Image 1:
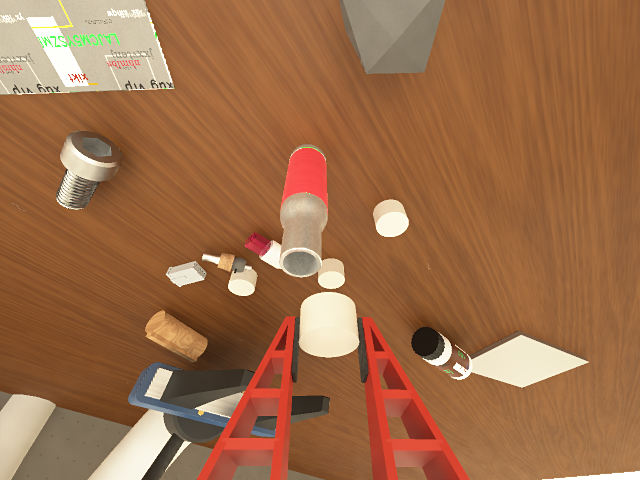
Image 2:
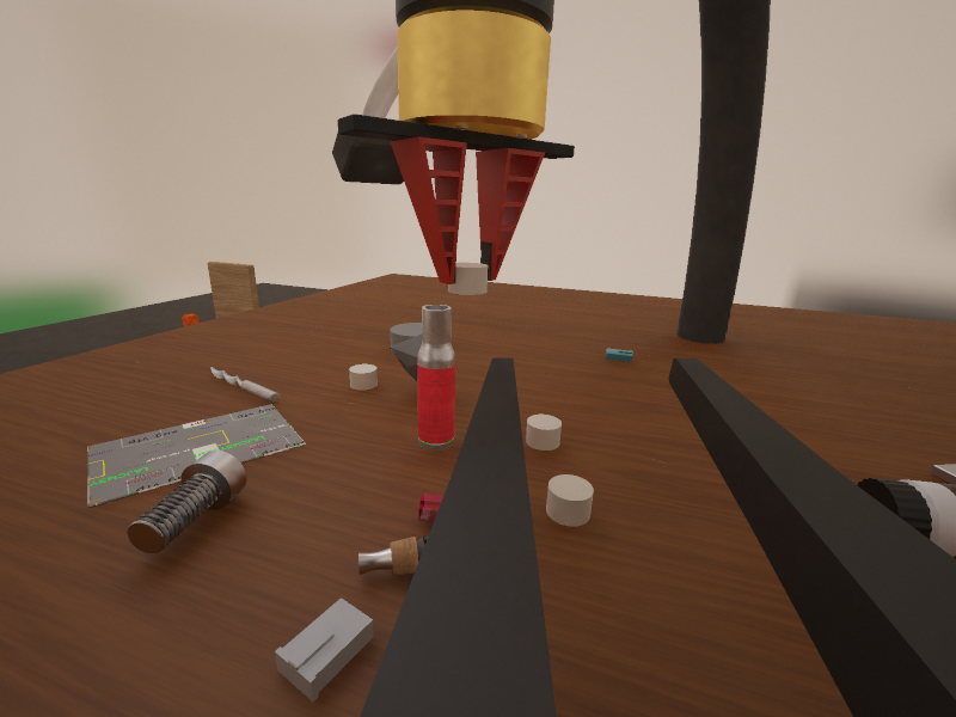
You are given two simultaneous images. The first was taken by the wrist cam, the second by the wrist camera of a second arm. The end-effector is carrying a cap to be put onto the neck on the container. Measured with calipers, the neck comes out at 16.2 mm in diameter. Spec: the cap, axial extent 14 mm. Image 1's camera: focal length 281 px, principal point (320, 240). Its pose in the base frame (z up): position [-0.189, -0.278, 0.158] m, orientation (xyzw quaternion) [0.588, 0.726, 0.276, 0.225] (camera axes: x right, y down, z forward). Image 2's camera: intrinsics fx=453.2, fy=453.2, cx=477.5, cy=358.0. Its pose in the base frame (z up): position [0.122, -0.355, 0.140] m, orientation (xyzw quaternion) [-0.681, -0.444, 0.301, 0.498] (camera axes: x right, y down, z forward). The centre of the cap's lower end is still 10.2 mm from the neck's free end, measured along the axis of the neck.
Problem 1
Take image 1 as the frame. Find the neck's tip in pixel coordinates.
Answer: (300, 263)

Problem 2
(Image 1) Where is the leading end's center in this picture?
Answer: (328, 308)

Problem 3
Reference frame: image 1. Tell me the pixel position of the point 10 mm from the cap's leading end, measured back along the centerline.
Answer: (328, 332)

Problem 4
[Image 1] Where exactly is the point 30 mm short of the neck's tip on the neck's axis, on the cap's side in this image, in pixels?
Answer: (295, 336)

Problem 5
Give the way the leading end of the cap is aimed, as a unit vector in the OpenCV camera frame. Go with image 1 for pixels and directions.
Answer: [0.00, -0.67, 0.75]

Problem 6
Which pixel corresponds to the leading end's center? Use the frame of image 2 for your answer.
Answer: (467, 291)

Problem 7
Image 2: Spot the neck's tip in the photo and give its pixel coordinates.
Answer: (436, 307)

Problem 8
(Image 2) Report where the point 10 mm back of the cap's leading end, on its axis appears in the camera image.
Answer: (467, 273)

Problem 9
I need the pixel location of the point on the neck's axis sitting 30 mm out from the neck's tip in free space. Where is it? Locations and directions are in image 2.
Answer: (436, 252)

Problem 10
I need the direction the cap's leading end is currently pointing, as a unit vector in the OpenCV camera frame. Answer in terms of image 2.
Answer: [-0.03, 0.95, 0.32]

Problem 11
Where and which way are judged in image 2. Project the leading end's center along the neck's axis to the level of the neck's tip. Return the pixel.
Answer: (466, 310)

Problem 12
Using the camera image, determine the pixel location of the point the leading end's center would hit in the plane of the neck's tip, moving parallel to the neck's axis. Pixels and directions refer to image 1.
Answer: (327, 287)

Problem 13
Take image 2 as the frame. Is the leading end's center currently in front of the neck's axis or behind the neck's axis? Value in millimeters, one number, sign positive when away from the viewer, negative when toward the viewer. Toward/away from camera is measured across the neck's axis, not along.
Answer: -5.8

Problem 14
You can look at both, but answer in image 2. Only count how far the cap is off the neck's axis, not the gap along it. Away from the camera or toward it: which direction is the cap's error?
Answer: Toward the camera.
